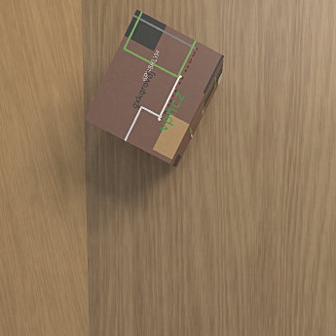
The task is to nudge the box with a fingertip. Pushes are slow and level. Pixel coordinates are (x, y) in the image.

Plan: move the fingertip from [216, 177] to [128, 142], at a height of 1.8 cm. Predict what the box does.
It slides, and turns clockwise by about 40° (seen from above).
